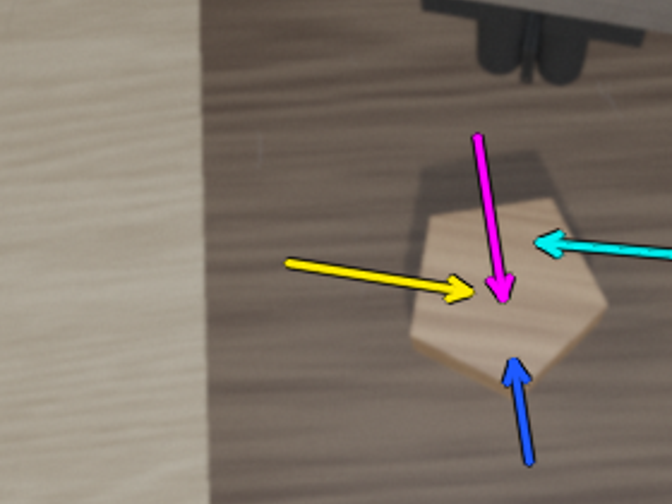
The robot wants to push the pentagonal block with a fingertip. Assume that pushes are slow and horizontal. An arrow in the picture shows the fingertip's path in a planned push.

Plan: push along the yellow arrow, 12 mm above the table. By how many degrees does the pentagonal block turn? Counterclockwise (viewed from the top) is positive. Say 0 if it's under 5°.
0
